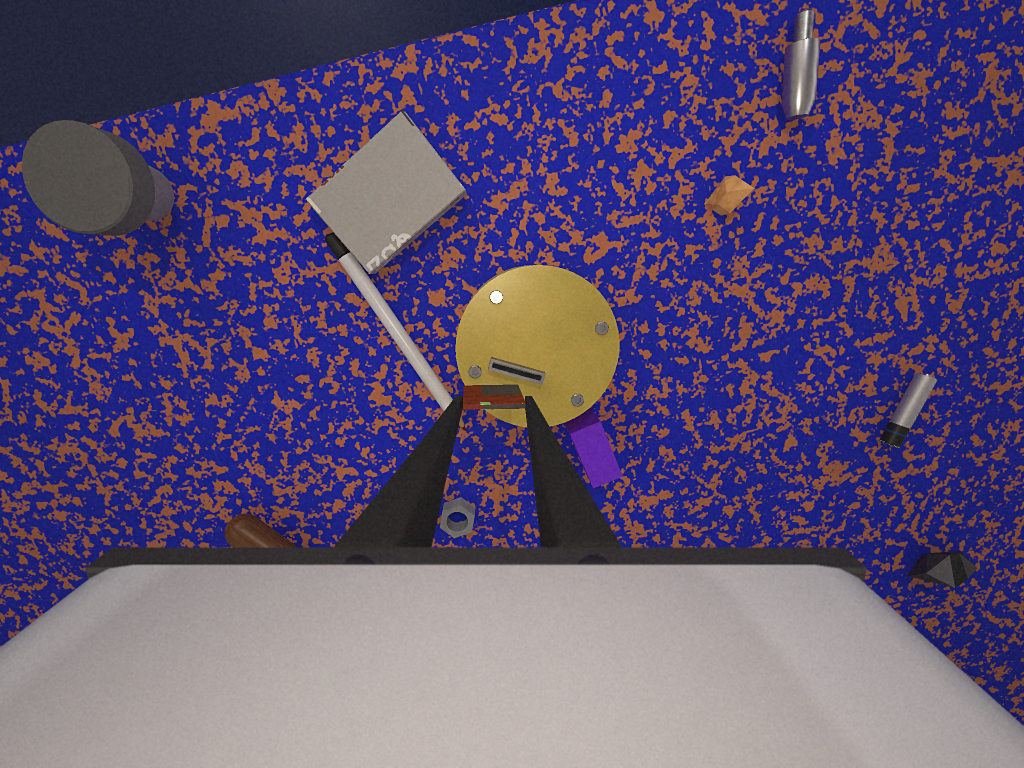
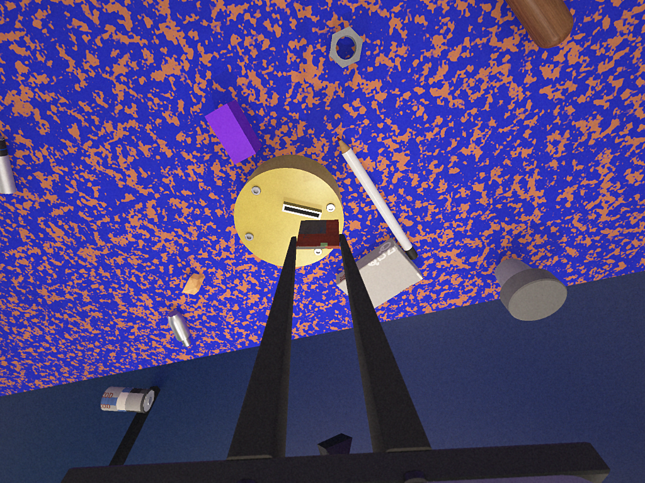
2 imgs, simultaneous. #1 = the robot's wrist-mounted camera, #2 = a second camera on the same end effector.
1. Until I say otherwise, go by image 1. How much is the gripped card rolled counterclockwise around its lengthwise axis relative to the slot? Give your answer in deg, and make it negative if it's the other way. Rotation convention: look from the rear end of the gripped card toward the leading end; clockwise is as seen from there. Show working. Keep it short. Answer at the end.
Across its leading end, its midline runs from [463, 387] to [517, 386]
Matched to the slot, that would run from [464, 380] to [516, 394]
So it's rolled about 16° counterclockwise
Answer: 16
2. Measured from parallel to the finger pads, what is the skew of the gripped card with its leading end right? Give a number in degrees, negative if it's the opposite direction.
-4
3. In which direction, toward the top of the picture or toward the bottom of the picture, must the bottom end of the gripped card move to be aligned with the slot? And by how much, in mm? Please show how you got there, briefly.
Leading end at [491, 387], slot at [517, 371]
Gap along the axis ≈ 20.6 mm
Pushed straight in, it lands at [490, 376]
Its miss has a component of 4.7 px toward the bottom of the picture
Scale that way ≈ 2.01 px/mm
Offset = 4.7 / 2.01 = 2.3 mm
Answer: Up, 2.3 mm
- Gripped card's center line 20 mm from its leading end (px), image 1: [493, 398]
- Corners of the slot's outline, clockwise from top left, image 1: [493, 362], [541, 376], [540, 381], [492, 367]
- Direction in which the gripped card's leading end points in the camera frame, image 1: [-0.07, -0.23, 0.97]
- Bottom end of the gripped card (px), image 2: [319, 221]
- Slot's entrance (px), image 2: [301, 212]
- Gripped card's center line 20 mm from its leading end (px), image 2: [318, 236]
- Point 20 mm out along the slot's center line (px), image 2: [300, 224]
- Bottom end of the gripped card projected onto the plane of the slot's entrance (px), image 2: [319, 208]
